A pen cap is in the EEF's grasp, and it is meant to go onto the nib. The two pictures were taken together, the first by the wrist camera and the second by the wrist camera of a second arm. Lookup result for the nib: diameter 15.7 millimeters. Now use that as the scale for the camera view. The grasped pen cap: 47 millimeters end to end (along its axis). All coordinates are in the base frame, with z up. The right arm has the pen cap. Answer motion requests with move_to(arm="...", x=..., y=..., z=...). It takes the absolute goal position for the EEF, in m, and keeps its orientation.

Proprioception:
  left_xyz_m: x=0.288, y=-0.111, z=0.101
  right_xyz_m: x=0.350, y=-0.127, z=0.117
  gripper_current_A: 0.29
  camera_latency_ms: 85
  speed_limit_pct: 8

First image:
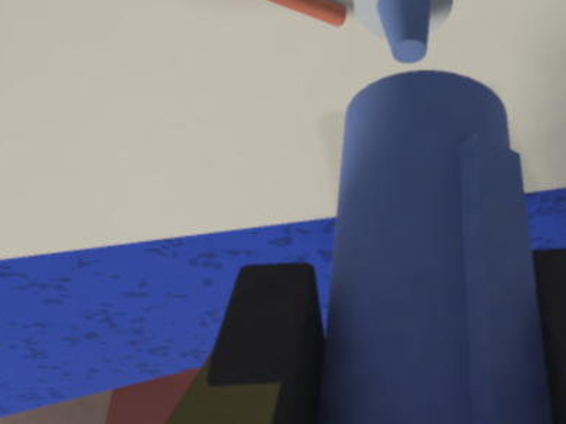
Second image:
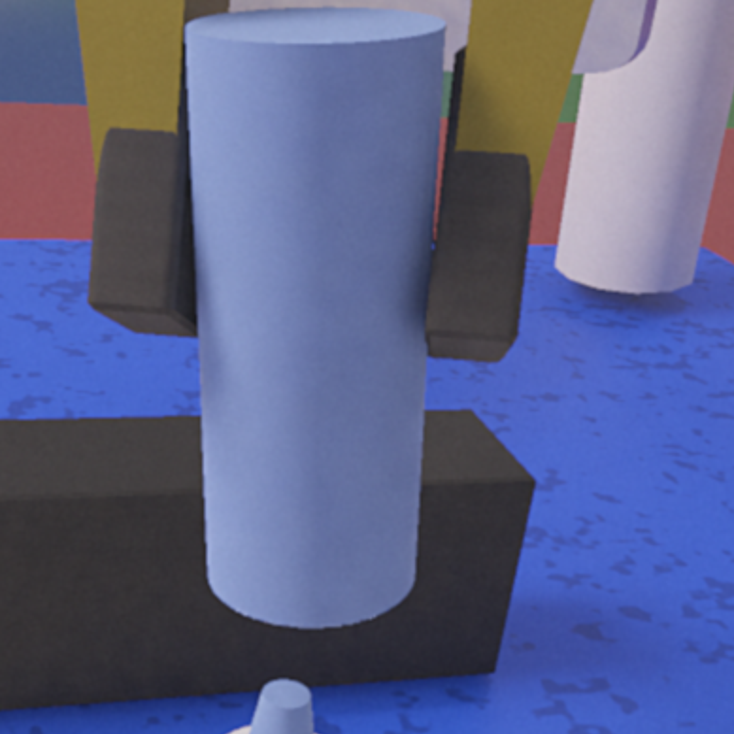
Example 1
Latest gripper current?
0.29 A
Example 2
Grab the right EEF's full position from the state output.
x=0.350, y=-0.127, z=0.117
